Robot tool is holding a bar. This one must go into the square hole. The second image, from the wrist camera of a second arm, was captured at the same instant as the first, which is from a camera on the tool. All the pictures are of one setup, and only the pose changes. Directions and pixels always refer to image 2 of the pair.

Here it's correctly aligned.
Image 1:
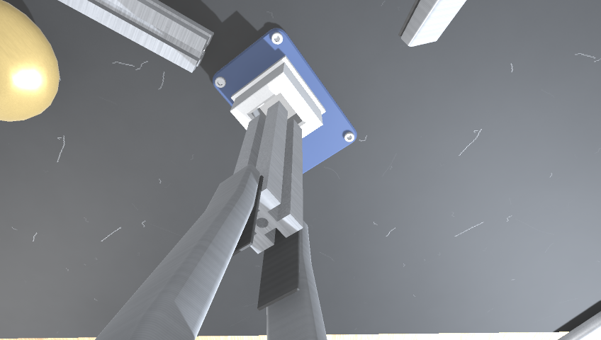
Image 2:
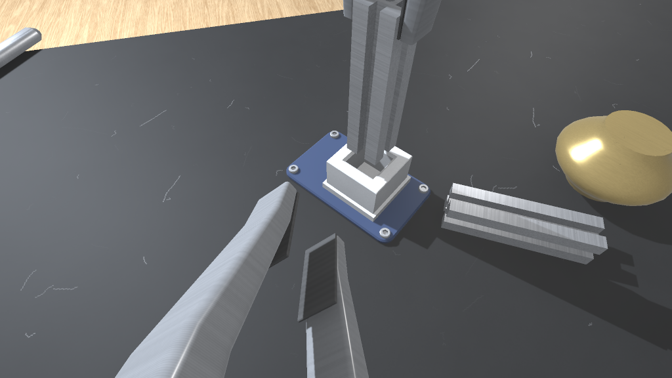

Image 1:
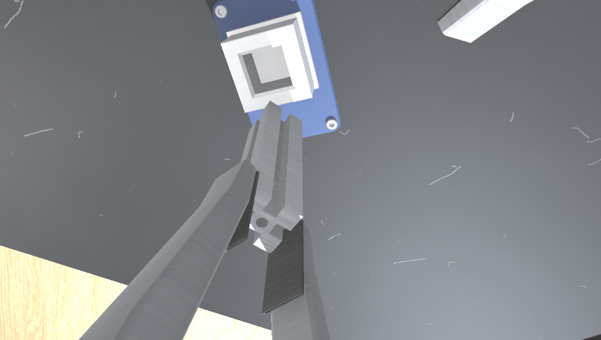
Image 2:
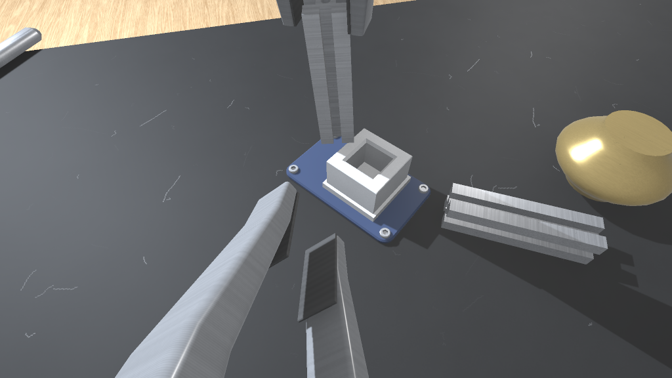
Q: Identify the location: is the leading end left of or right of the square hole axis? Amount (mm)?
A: Left, 20.6 mm

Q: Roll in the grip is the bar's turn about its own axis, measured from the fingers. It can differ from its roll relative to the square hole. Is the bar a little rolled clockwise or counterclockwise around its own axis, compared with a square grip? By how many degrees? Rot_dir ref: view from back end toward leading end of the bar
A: Counterclockwise, 19°

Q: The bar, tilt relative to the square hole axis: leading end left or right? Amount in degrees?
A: Right, 4°

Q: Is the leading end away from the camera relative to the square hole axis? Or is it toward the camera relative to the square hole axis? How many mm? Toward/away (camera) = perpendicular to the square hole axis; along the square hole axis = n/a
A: Away, 19.7 mm
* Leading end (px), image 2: x=337, y=131
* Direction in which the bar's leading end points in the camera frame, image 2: [0.07, 0.55, 0.83]

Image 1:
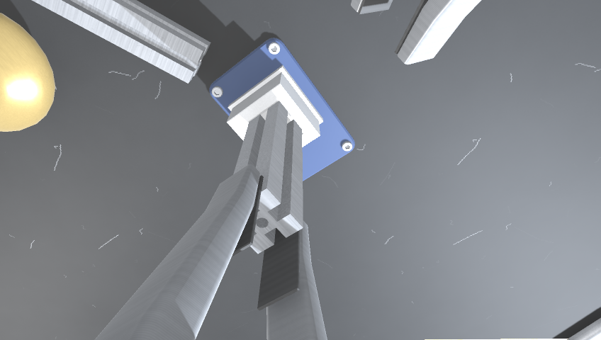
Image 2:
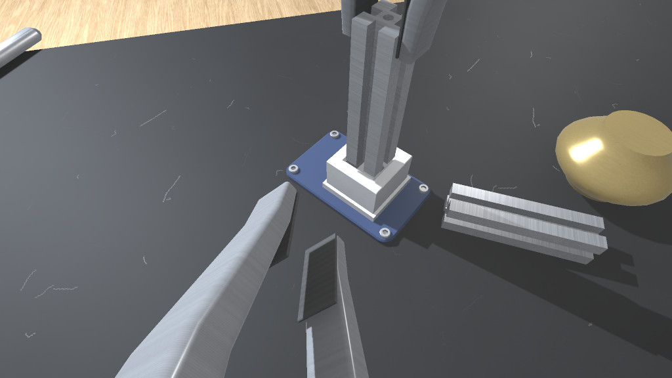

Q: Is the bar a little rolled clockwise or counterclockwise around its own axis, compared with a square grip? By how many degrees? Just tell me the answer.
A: 0°

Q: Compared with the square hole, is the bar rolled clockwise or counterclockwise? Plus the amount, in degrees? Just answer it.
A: 0°

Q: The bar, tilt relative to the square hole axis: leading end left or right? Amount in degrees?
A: 0°

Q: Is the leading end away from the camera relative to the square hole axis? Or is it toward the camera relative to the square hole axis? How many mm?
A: Toward, 4.9 mm
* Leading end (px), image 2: x=370, y=158
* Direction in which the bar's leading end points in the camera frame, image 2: [0.00, 0.58, 0.81]

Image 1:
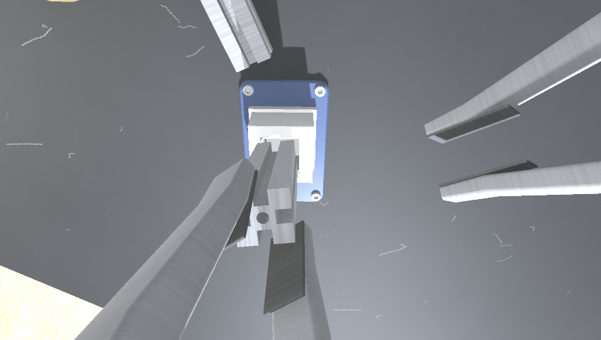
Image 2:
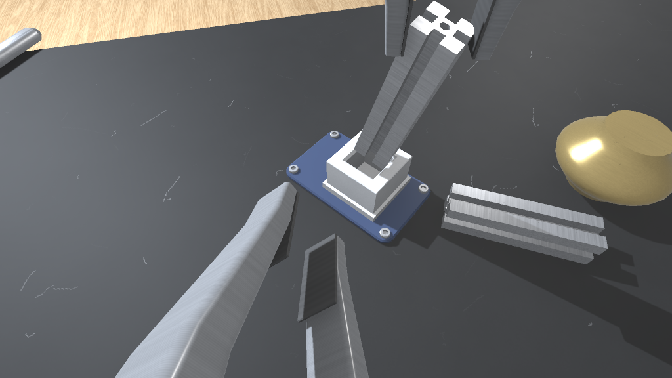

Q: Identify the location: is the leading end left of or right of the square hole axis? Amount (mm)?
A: Right, 3.5 mm

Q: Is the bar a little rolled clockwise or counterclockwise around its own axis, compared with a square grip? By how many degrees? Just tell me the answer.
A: Clockwise, 32°

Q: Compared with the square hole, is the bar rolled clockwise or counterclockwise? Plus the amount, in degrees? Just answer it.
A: Counterclockwise, 6°

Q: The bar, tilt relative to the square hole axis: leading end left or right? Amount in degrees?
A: Left, 13°

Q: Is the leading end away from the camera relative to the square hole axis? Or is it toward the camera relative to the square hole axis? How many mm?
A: Toward, 0.3 mm
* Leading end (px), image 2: x=377, y=148
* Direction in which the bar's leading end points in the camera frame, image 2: [-0.20, 0.44, 0.87]
